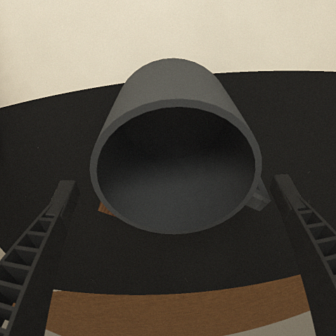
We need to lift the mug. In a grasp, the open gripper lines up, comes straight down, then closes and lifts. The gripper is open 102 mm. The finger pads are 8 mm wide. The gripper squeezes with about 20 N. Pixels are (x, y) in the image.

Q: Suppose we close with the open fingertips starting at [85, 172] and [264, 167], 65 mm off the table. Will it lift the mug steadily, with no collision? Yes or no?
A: Yes
